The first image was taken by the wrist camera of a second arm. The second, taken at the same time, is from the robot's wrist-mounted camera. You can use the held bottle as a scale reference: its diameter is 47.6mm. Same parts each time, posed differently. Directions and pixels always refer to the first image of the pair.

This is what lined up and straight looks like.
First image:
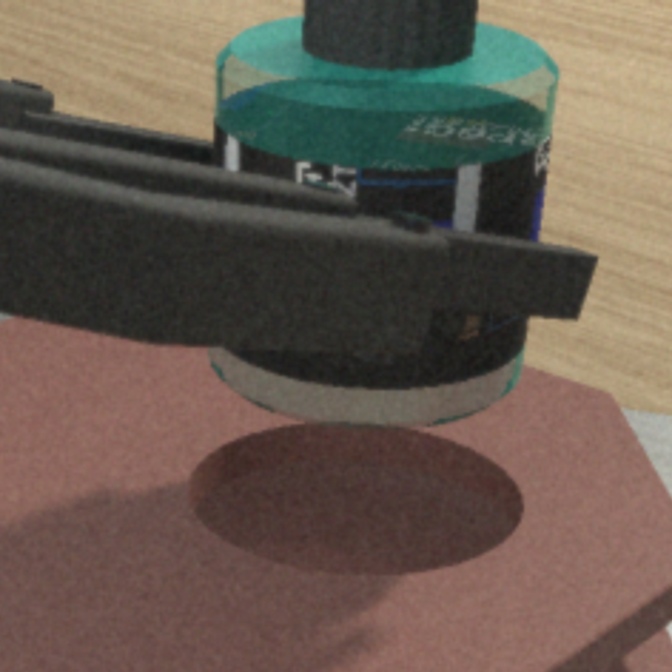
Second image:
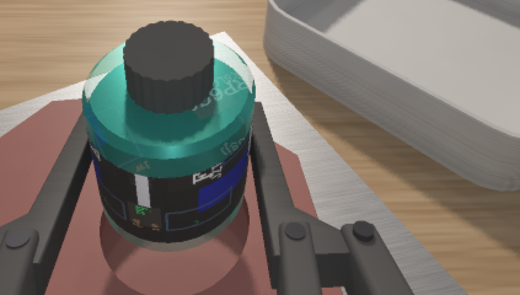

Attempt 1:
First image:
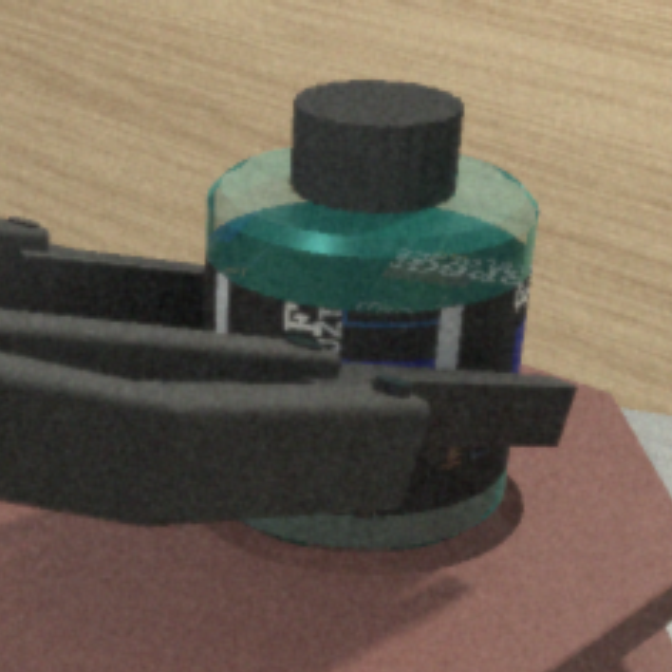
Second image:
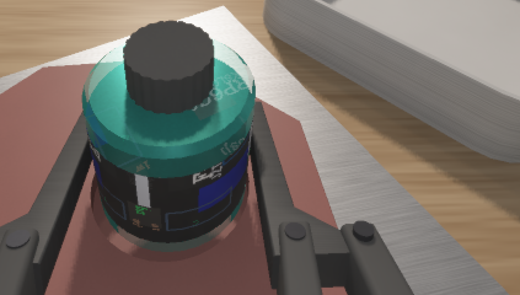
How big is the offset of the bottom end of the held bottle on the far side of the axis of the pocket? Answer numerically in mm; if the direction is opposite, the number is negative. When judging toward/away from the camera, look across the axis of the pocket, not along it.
-2.4

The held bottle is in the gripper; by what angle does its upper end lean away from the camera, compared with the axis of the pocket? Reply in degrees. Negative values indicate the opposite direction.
0
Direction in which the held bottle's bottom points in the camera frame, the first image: [-0.01, 0.84, 0.55]
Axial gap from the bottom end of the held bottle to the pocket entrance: 2.4 mm

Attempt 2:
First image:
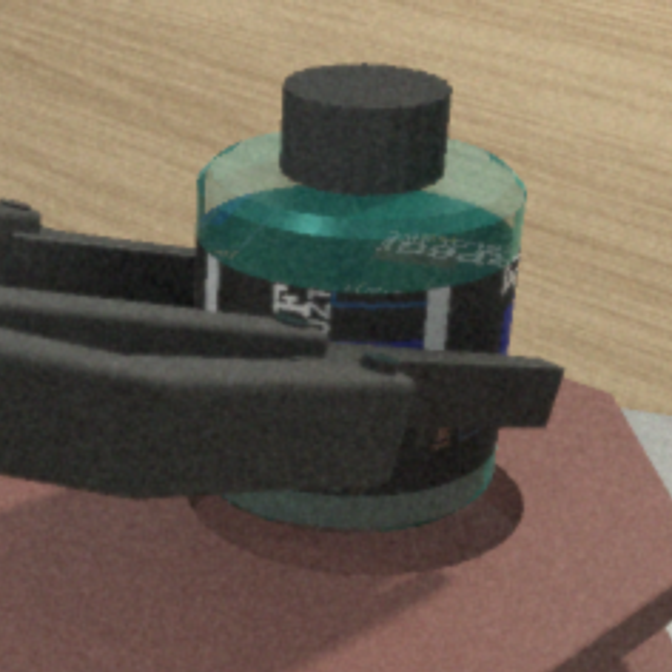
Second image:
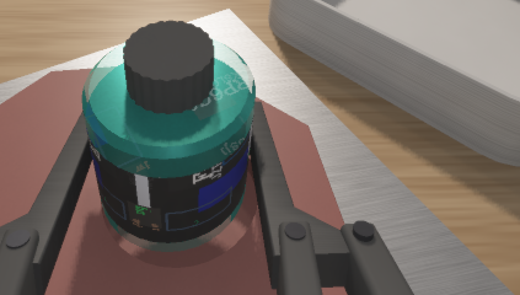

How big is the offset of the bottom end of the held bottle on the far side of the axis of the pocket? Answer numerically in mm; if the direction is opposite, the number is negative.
0.7

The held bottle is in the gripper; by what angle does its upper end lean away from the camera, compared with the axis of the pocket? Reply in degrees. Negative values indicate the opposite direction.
0
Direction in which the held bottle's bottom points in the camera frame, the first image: [-0.01, 0.84, 0.55]
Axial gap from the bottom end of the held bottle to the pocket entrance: 3.8 mm

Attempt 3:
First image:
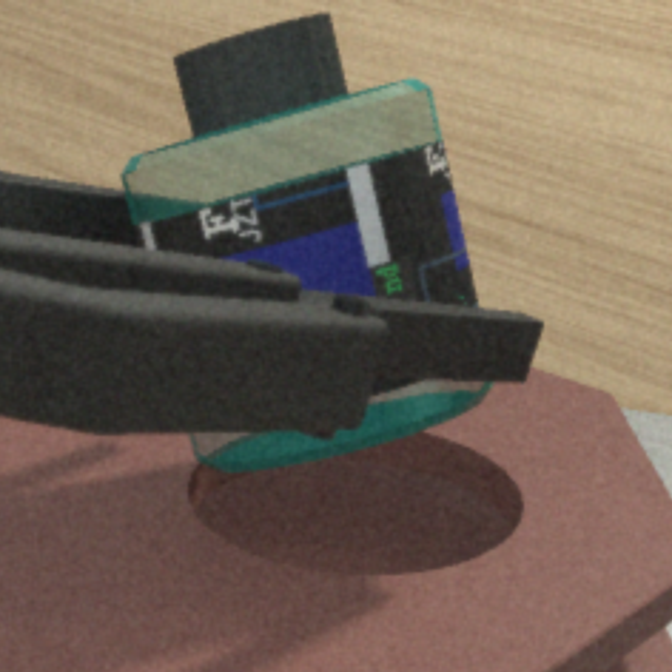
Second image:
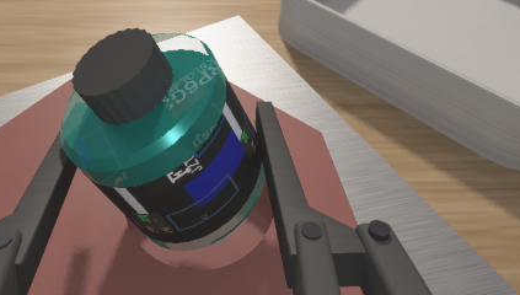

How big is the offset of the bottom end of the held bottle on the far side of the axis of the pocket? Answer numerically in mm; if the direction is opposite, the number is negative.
-2.1

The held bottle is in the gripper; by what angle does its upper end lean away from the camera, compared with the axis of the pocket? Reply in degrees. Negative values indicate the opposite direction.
16
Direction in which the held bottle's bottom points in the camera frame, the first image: [0.26, 0.93, 0.26]
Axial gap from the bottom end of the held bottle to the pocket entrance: 11.8 mm

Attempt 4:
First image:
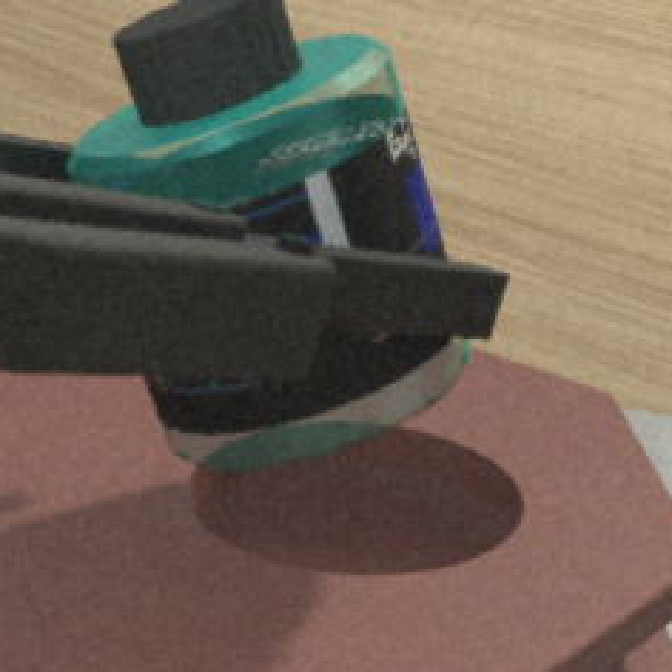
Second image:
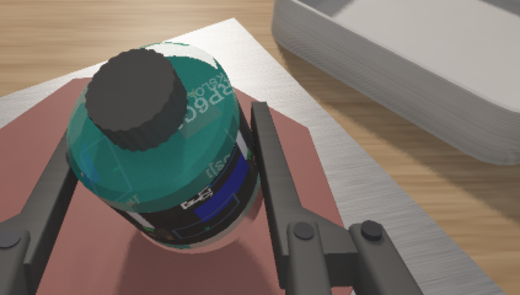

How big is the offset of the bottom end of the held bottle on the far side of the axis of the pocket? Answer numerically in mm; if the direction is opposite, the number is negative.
-6.6

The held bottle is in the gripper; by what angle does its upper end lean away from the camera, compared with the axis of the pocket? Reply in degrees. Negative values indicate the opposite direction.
2
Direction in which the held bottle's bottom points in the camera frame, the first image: [0.33, 0.83, 0.45]
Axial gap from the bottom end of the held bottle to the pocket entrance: 18.2 mm
